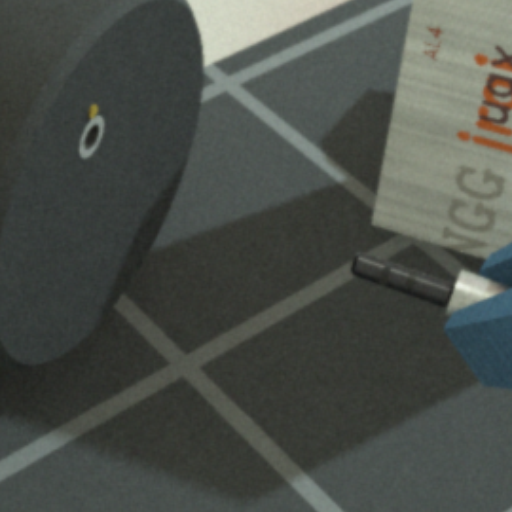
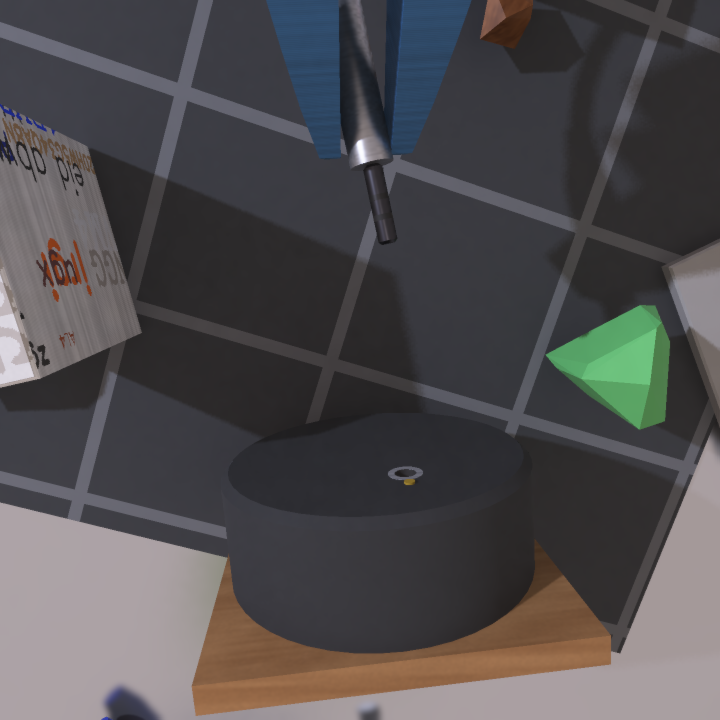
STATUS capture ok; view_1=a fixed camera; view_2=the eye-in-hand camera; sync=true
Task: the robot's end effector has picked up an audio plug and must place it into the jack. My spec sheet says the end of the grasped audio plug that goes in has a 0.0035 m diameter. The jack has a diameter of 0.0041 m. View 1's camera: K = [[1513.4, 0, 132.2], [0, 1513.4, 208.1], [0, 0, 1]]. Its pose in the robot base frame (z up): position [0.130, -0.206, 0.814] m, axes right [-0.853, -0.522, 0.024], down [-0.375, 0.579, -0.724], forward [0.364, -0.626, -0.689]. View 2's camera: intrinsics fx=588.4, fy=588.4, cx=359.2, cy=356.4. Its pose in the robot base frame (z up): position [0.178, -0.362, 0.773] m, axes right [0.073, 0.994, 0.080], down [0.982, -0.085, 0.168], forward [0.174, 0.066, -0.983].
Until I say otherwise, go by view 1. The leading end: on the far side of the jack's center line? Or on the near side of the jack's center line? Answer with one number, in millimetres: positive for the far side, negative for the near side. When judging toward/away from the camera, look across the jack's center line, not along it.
+2
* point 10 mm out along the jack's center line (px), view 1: [150, 161]
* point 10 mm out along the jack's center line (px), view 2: [402, 422]
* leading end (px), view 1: [353, 262]
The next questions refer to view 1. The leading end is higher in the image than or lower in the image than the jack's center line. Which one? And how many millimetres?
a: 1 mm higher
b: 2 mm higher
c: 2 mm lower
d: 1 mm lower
c
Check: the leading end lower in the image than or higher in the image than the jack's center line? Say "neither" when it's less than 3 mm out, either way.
neither
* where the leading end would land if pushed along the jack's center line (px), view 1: [91, 150]
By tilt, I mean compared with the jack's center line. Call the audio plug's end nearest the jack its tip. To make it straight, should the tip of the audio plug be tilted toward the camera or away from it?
The tip should be tilted 8° away from the camera.
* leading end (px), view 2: [388, 243]
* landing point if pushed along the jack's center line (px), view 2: [402, 468]
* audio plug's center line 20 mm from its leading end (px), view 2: [364, 130]
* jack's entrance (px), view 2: [405, 473]
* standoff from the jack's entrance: 43 mm
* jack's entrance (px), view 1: [91, 136]
